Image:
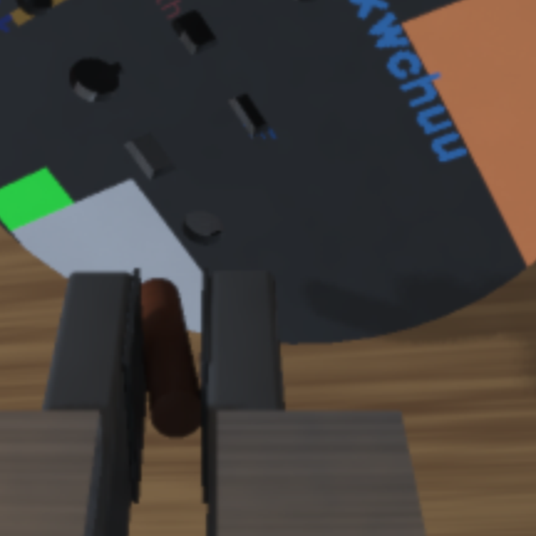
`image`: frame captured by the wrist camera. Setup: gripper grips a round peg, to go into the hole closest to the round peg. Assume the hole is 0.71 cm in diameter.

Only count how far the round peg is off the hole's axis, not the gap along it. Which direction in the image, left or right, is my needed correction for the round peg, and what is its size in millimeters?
Right, 3.5 mm

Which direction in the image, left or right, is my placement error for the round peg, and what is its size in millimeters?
Left, 3.5 mm

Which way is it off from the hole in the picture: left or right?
Left

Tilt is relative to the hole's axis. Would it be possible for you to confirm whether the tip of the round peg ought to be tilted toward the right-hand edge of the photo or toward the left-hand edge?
It ought to be tilted toward the right-hand edge.

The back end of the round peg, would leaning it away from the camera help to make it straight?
Yes

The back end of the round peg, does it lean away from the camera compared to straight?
No

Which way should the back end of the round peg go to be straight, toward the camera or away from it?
Away from the camera, by 21°.
